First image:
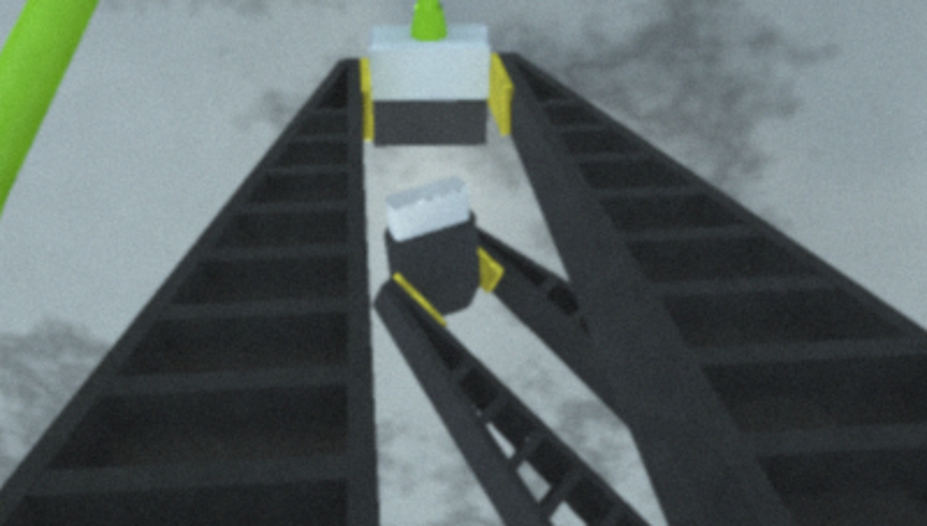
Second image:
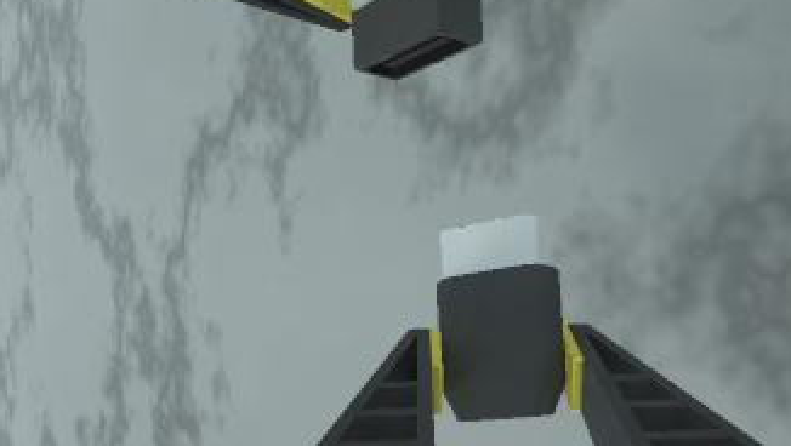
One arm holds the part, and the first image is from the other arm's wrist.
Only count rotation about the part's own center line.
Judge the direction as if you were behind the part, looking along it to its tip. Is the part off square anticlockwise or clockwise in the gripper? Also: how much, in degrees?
Anticlockwise, 29°
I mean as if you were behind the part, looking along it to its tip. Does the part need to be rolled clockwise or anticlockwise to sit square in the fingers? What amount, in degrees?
Clockwise, 29°
